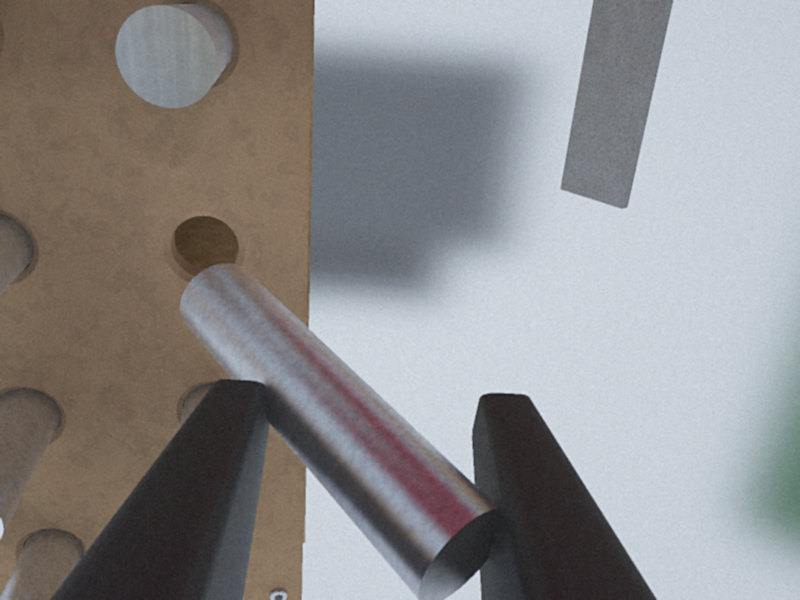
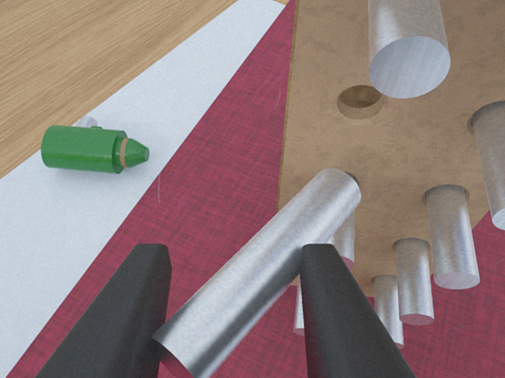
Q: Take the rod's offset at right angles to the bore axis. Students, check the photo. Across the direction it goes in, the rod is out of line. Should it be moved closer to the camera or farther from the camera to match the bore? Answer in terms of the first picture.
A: Farther
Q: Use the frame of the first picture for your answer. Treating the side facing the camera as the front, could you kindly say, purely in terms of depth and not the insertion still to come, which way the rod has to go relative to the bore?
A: Toward the back
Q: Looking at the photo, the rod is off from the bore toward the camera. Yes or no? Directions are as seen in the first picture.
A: Yes
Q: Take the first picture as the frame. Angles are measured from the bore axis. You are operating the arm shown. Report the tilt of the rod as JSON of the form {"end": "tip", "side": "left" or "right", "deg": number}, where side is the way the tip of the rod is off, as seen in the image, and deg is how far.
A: {"end": "tip", "side": "left", "deg": 31.3}
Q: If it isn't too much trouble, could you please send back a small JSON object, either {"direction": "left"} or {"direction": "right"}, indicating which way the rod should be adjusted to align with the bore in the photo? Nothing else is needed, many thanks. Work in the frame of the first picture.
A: {"direction": "left"}
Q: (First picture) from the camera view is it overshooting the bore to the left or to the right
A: to the right
